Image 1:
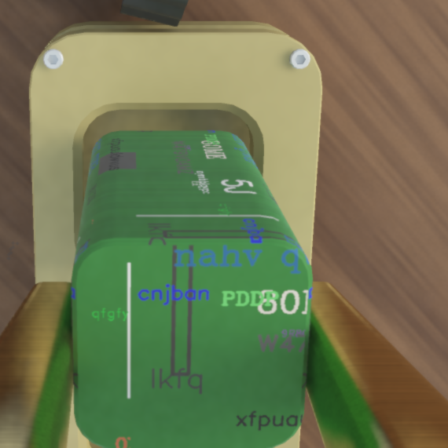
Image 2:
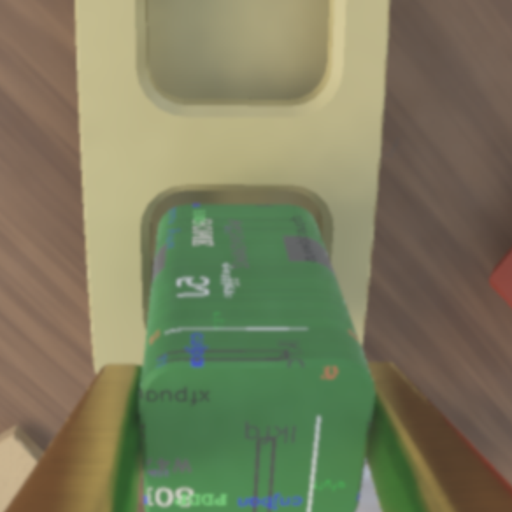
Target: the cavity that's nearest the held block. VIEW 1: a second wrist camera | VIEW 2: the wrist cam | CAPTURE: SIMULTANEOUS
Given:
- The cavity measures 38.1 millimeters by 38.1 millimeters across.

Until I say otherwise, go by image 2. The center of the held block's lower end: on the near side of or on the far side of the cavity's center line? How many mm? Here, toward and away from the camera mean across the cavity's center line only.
1.1 mm to the near side

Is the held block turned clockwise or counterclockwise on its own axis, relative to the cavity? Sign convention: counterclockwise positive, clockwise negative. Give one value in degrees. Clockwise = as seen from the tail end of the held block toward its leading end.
0
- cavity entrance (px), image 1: (167, 194)
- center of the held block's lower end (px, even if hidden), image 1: (168, 204)
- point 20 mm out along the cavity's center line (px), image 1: (172, 227)
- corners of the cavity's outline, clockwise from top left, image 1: (81, 111), (256, 111), (249, 273), (83, 273)
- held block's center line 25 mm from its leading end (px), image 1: (175, 248)
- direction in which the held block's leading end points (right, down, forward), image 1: [0.00, -0.26, 0.97]
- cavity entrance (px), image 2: (236, 274)
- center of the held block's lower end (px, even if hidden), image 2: (236, 276)
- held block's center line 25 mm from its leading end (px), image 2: (242, 333)
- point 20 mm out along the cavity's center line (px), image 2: (241, 318)
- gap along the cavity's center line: 3.2 mm
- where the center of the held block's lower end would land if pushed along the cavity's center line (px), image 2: (236, 269)
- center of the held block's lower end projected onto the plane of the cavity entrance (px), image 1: (168, 199)
